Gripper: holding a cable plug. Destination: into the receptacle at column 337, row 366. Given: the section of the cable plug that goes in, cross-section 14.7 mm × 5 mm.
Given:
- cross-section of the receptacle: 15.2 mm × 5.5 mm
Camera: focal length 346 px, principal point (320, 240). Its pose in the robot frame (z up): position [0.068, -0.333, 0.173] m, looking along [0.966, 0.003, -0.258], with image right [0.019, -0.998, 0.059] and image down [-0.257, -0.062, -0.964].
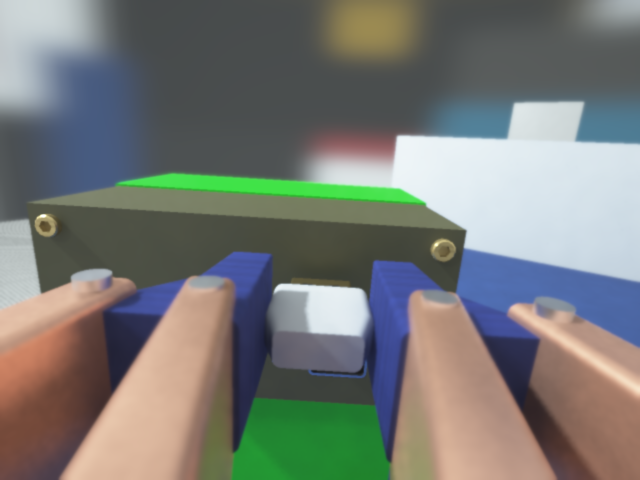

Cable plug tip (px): (320, 288)
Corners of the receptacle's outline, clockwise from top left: (311, 355), (365, 359), (363, 376), (310, 372)
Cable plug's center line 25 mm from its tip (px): (318, 342)
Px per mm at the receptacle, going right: 3.5
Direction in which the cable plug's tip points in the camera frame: [0.02, -0.26, 0.97]
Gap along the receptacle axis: 6 mm
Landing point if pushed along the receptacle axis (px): (321, 280)
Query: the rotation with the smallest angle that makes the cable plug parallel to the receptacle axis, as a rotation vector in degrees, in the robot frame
[0, 0, 0]
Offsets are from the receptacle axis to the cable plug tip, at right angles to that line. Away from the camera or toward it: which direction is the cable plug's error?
Toward the camera.
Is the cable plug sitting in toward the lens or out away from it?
in
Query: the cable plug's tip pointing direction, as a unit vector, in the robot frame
[1.00, 0.00, 0.00]
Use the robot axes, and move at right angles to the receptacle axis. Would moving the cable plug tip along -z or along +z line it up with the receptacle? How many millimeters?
-z, 26 mm
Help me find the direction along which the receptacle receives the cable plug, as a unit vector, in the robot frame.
[1.00, 0.00, 0.00]
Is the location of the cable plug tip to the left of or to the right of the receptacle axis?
Left
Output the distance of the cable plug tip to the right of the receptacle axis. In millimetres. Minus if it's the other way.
-4
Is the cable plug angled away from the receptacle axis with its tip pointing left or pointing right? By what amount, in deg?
0°
